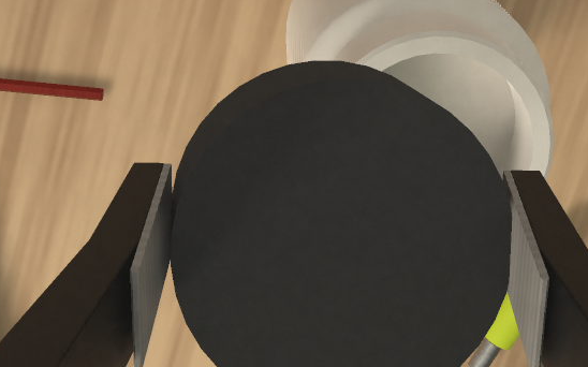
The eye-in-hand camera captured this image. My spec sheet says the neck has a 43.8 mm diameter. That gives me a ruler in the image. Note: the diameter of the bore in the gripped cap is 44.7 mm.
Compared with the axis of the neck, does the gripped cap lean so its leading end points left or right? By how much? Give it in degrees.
left, 6 degrees

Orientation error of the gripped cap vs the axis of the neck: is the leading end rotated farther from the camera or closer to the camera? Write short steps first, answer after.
Leading end at (323, 210)
20 mm back along its center line: (340, 241)
If it were straight, that would be at (329, 260)
The difference has a component of 14.4 px closer to the camera
At about 6.52 px/mm, that's 14.4 / 6.52 = 2.2 mm
Its back end leans asin(2.2 / 20) = 6° that way, so its leading end points farther from the camera
=> farther
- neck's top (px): (436, 149)
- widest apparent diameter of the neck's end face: 230 px
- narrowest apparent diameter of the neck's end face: 215 px
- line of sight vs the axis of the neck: 19 degrees
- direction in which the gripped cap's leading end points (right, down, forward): [-0.13, -0.16, 0.98]

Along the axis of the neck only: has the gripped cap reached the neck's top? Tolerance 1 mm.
no
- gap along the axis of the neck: 30.4 mm
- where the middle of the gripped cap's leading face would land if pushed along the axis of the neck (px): (316, 151)
